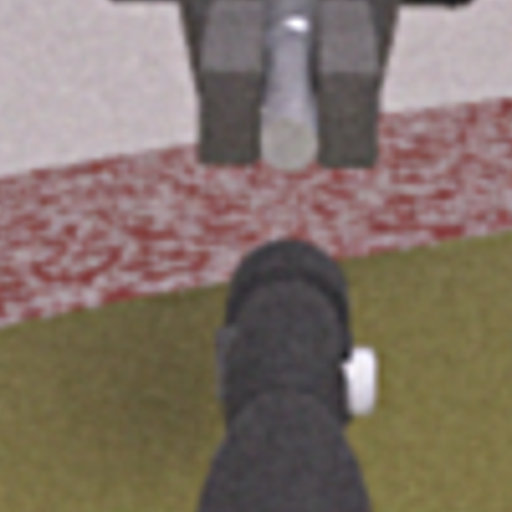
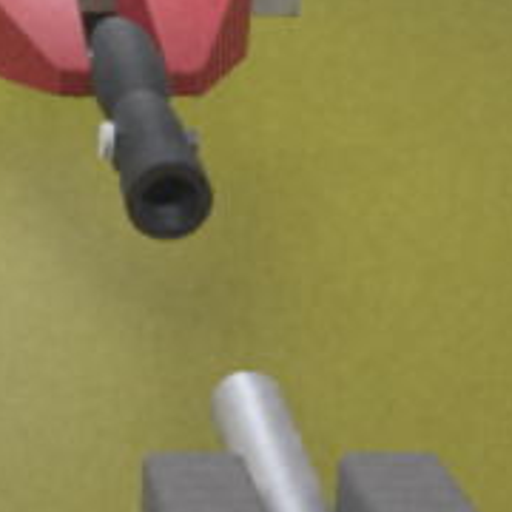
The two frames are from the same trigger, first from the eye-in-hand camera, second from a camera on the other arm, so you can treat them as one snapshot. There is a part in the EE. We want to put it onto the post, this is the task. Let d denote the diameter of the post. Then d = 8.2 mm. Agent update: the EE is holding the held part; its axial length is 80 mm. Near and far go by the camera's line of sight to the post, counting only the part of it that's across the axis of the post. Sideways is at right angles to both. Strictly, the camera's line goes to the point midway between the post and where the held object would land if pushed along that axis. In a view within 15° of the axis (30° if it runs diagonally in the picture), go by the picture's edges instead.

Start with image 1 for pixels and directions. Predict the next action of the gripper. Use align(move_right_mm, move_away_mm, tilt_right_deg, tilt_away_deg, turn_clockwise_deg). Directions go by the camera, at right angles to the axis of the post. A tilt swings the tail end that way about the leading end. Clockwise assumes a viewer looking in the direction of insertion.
align(0.0, 0.0, 0, 2, 0)

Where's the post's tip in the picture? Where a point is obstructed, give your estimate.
(288, 145)

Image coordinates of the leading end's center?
(288, 295)

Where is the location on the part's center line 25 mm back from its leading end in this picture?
(286, 385)

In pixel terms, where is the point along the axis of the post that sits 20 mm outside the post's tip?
(288, 185)

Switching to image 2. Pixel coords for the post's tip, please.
(245, 404)

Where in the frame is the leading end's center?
(169, 201)

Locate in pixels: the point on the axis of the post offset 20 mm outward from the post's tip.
(215, 324)

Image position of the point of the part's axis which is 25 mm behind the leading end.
(148, 140)

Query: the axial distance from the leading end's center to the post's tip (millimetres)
60.4

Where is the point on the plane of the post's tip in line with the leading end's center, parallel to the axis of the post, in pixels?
(245, 404)

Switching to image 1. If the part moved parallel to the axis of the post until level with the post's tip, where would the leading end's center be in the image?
(288, 144)
